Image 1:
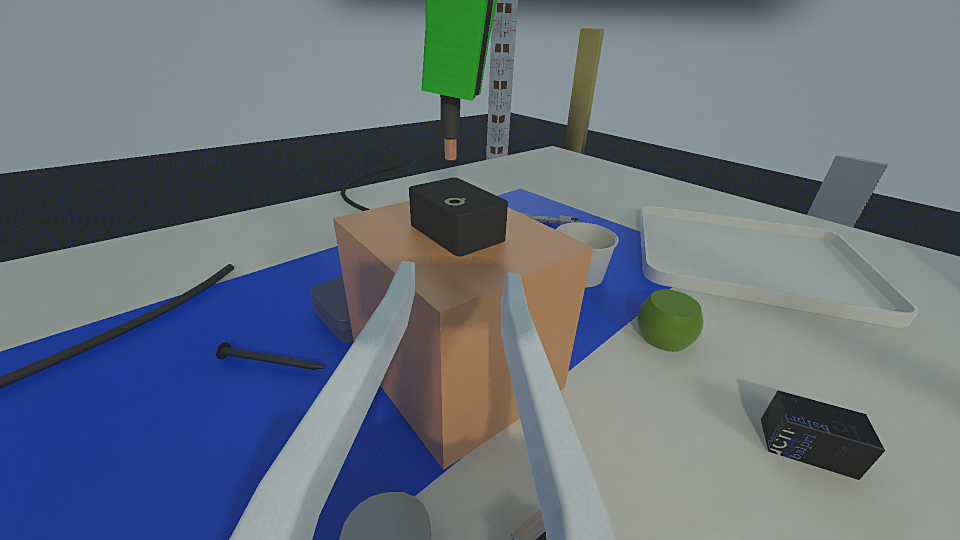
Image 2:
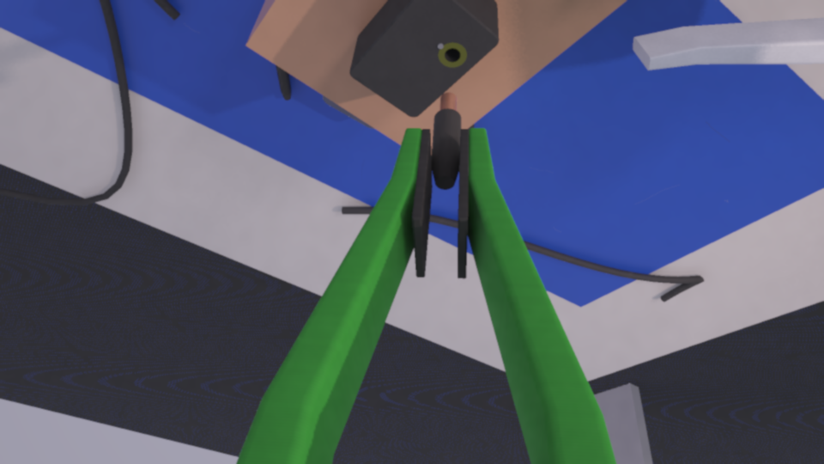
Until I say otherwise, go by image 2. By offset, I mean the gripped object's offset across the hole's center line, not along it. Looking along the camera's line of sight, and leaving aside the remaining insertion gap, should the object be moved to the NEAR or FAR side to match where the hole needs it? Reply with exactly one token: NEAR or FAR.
NEAR
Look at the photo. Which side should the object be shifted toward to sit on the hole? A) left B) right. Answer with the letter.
B
